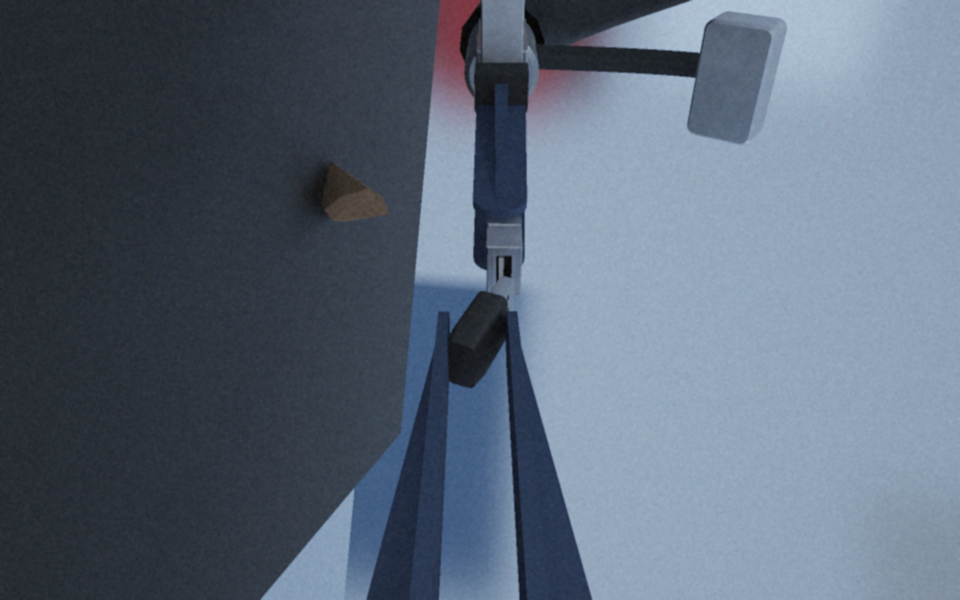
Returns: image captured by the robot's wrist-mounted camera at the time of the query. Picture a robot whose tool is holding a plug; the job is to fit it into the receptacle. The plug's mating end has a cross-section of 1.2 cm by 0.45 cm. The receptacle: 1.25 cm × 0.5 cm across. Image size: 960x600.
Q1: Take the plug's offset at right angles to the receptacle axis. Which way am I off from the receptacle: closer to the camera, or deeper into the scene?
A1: Deeper into the scene.

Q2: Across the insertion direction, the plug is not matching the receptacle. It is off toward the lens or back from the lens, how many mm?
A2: Back from the lens, 1.2 mm.

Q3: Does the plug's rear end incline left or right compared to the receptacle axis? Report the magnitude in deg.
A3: left, 21.1°

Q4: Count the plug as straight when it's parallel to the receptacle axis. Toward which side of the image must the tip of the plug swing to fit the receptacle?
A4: Left

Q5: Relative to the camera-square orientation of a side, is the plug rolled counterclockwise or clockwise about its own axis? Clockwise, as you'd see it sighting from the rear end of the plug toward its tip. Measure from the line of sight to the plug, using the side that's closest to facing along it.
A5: counterclockwise

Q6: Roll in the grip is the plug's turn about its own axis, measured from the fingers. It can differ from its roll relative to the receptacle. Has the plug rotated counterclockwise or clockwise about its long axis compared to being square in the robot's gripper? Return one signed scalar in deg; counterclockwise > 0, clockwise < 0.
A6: +0.3

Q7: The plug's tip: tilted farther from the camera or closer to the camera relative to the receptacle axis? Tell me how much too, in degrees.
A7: closer, 0.6°

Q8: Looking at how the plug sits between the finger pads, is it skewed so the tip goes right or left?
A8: right

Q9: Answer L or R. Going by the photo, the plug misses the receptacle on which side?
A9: R

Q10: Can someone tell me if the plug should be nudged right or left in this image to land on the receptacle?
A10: It should be nudged left.
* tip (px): (507, 292)
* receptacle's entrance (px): (503, 272)
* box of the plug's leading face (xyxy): [500, 275, 514, 310]
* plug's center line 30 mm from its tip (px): (468, 353)
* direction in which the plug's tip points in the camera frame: [0.39, -0.55, 0.74]
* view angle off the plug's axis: 40.9°
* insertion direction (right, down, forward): [0.03, -0.58, 0.82]
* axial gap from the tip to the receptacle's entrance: 9.6 mm
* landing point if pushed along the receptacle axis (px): (507, 275)
